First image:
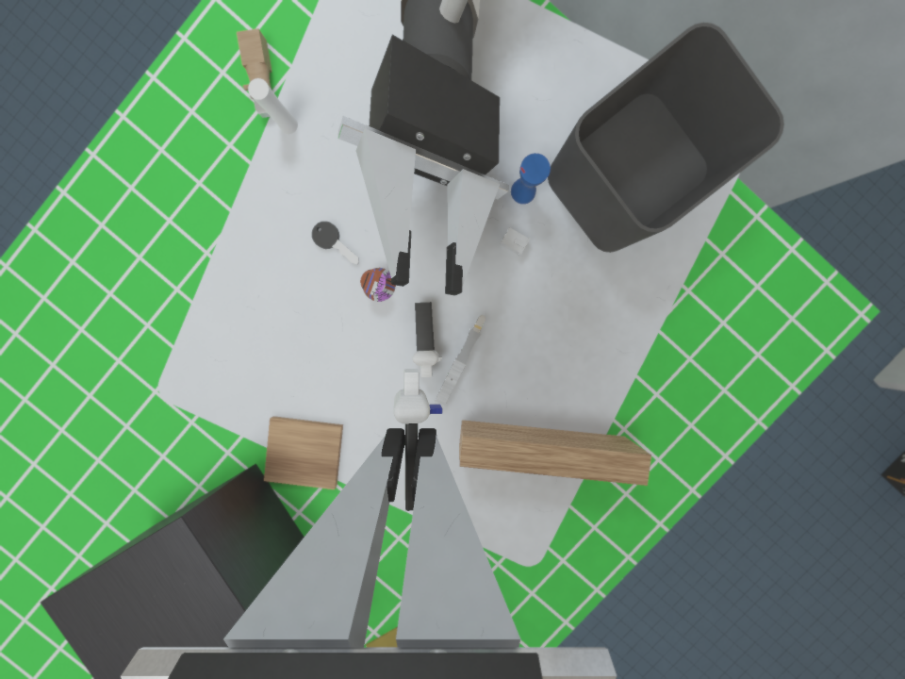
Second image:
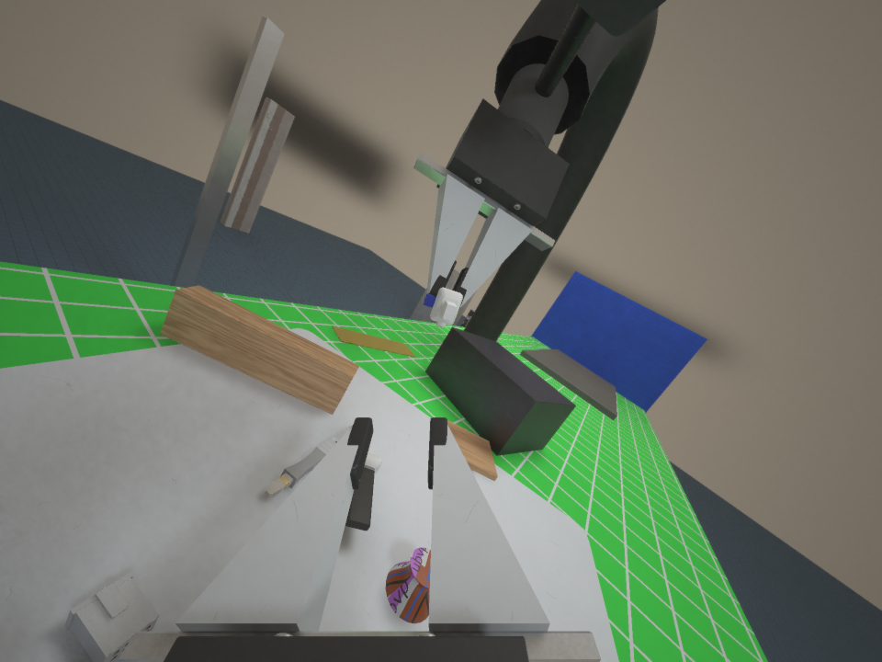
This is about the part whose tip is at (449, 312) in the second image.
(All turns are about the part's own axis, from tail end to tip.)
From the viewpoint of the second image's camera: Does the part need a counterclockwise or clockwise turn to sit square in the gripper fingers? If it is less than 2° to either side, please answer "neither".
Clockwise

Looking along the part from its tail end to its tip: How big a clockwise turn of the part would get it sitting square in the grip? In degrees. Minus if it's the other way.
-10

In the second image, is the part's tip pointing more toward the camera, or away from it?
Toward

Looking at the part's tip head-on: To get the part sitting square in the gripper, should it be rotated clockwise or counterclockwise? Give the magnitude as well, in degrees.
Clockwise, 10°
